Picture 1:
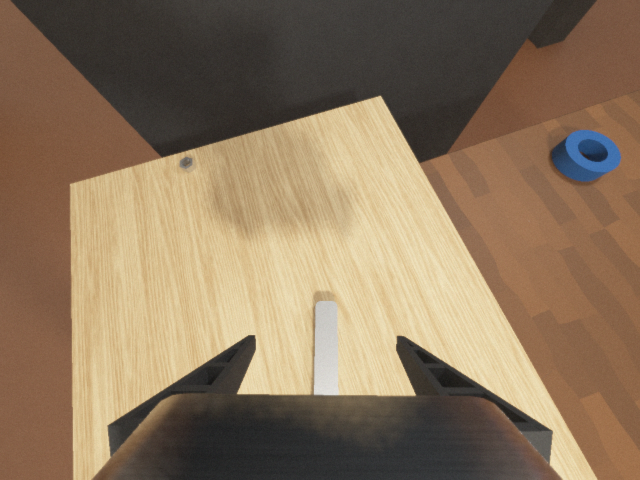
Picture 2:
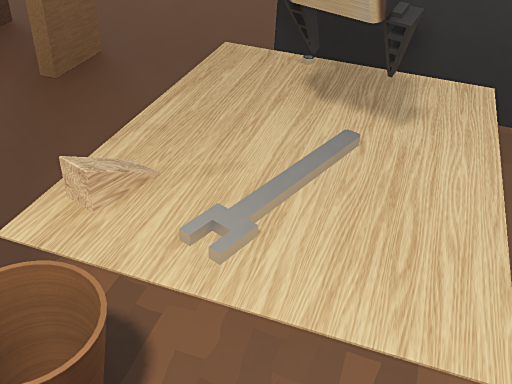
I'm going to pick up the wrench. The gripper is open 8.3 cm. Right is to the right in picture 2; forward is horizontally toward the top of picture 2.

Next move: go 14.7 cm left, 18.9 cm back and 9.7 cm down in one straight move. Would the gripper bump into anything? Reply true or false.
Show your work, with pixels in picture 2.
Path of the gripper's tip: (352, 61) to (186, 256)
Height above the table: 10.5 cm to 0.9 cm
Nothing is in the way.
Answer: false
